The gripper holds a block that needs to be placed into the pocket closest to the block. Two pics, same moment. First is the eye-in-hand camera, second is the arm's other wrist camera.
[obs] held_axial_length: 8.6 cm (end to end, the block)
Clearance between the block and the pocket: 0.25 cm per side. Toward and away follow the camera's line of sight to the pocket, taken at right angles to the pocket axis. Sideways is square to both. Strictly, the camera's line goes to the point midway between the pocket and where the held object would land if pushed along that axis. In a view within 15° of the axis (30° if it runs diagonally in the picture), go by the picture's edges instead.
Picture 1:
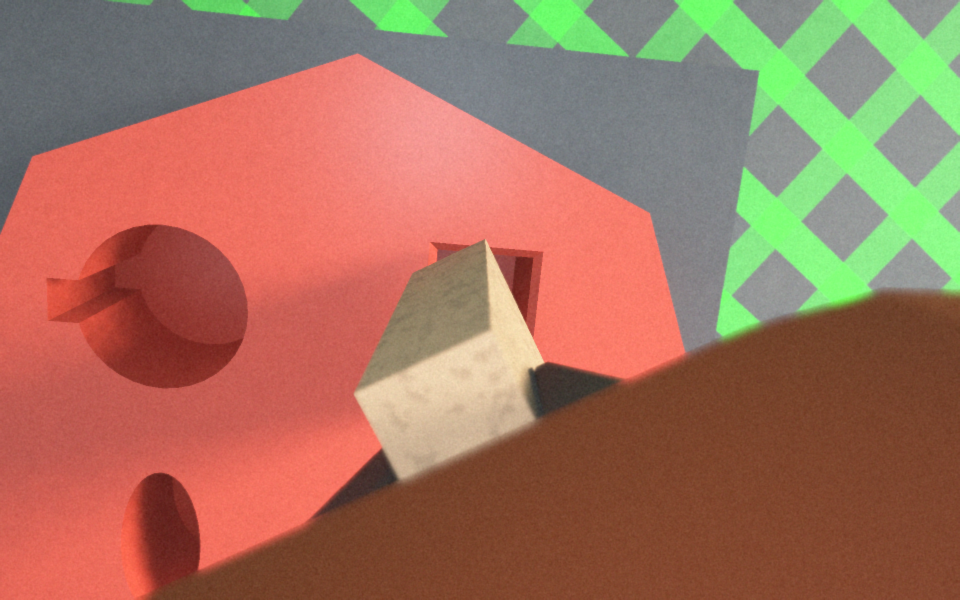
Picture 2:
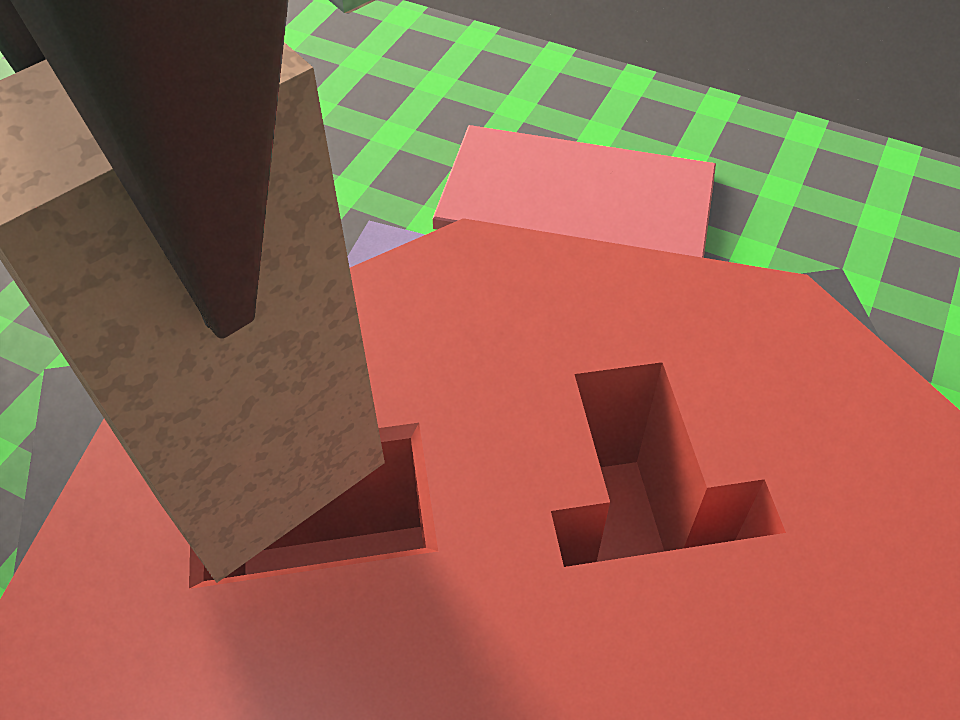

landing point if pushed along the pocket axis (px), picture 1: (478, 312)
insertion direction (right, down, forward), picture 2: [0.00, 0.61, 0.80]
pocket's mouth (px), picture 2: (311, 500)

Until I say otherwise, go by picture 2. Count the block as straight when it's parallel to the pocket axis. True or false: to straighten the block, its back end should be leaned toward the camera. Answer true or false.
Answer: false

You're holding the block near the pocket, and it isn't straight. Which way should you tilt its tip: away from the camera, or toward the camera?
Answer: toward
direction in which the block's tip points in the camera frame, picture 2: [0.00, 0.56, 0.83]
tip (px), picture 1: (480, 321)
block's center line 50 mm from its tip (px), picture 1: (481, 389)

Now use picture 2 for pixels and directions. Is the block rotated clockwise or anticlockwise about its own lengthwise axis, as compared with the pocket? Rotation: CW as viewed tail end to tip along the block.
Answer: anticlockwise

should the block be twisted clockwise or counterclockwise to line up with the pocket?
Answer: clockwise
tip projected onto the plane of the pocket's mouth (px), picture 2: (282, 506)

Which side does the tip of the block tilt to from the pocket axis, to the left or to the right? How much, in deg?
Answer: right, 1°

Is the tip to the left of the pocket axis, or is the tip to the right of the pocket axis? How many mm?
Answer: left, 5 mm
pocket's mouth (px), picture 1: (478, 333)
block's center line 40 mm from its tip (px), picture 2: (221, 353)
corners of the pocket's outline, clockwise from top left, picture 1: (437, 250), (534, 259), (517, 411), (424, 404)
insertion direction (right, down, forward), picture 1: [-0.05, -0.22, 0.97]
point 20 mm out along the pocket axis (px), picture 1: (483, 356)
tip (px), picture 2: (273, 483)
